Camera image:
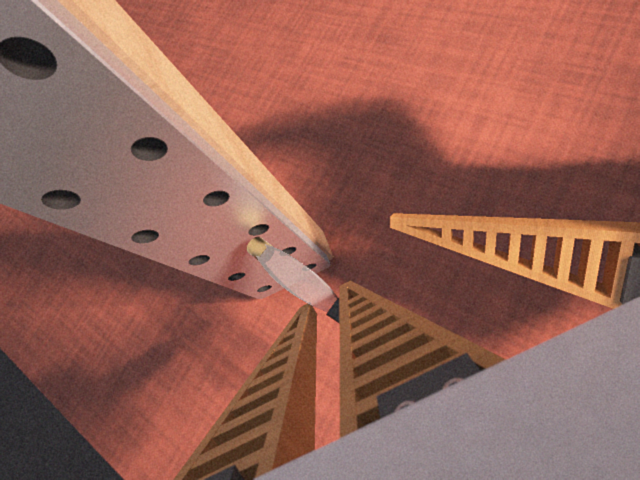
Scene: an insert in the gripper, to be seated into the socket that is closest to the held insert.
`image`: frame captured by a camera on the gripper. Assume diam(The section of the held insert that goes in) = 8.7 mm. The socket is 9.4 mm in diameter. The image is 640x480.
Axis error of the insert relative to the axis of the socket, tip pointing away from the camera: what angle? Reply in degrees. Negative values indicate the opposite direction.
11
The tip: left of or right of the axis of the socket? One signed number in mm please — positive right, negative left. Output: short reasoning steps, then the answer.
Tip at (254, 244), socket at (258, 229)
Gap along the axis ≈ 4.8 mm
Pushed straight in, it lands at (251, 235)
Its miss has a component of 9.0 px left
Scale that way ≈ 2.32 px/mm
Offset = 9.0 / 2.32 = 3.9 mm
So: -3.9
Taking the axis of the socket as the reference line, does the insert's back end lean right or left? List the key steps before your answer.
Tip at (254, 244)
30 mm back along its center line: (304, 283)
If it were straight, that would be at (274, 308)
The difference has a component of 35.6 px right
At about 2.52 px/mm, that's 35.6 / 2.52 = 14.1 mm
Its back end leans asin(14.1 / 30) = 28° that way, so its tip points left
So: right
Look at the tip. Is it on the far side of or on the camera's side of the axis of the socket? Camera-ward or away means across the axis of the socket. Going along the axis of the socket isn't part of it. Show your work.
Tip at (254, 244), socket at (258, 229)
Gap along the axis ≈ 4.8 mm
Pushed straight in, it lands at (251, 235)
Its miss has a component of 2.8 px away from the camera
Scale that way ≈ 1.09 px/mm
Offset = 2.8 / 1.09 = 2.6 mm
So: far side
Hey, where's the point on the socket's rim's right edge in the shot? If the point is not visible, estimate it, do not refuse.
(269, 226)
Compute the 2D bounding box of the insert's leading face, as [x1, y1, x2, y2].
[246, 236, 261, 252]
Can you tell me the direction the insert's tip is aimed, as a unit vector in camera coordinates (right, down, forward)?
[-0.74, -0.51, 0.43]
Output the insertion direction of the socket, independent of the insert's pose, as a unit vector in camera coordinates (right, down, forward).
[-0.35, -0.85, 0.40]
